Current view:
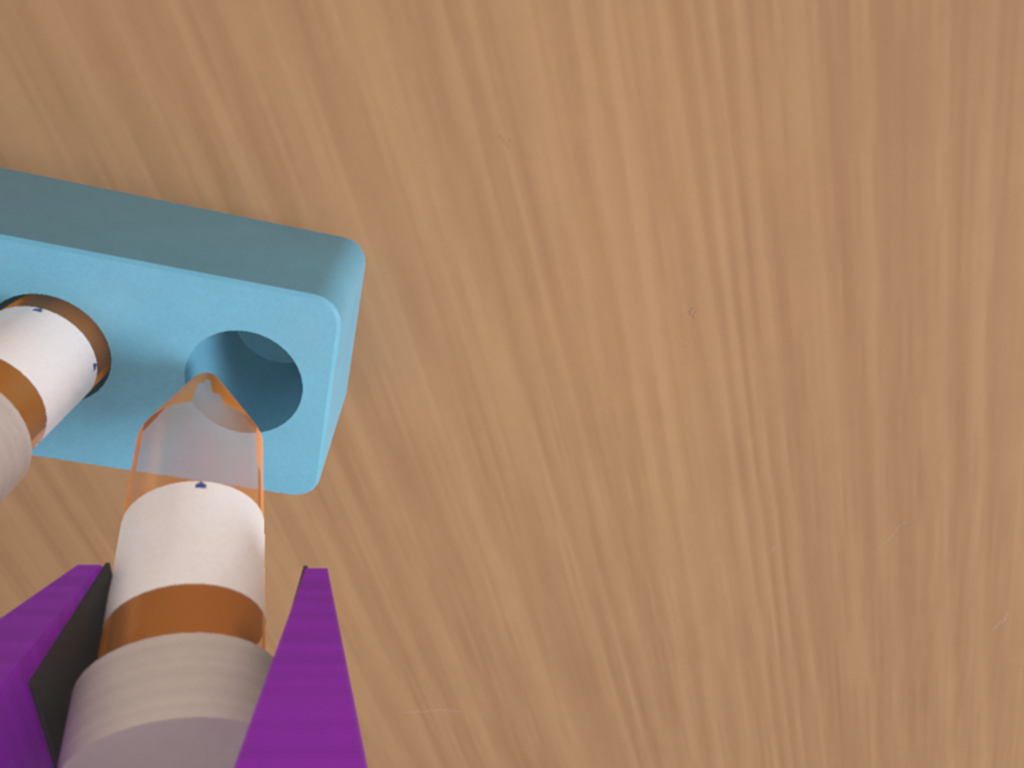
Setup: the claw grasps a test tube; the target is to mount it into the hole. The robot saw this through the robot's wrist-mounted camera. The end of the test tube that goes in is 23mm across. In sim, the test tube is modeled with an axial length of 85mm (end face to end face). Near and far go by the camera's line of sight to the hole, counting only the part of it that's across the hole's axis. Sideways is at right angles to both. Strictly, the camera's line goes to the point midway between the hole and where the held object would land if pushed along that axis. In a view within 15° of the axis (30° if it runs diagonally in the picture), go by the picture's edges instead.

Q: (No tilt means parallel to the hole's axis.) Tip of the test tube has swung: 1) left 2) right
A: 1
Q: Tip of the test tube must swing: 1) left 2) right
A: 2
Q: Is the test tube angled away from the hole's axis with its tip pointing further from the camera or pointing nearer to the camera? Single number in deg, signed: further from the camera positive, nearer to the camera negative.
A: -2
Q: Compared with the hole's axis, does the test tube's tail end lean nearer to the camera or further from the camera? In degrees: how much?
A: further, 2 degrees
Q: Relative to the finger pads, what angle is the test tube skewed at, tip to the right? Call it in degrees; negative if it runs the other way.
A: -13
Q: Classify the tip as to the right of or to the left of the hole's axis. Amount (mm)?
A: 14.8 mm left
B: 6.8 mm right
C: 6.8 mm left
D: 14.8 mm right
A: C
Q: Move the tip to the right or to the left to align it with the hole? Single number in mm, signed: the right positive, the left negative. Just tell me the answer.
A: 6.8
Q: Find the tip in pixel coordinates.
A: [206, 383]
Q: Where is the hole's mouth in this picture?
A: [244, 383]
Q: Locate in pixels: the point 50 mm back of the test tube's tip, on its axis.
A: [191, 563]
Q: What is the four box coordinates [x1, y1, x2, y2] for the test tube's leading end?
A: [191, 372, 220, 393]
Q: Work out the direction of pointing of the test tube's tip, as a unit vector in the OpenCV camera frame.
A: [-0.26, -0.61, 0.75]
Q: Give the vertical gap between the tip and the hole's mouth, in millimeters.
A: 2.2 mm
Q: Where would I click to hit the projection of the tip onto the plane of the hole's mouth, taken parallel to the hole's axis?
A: [209, 378]
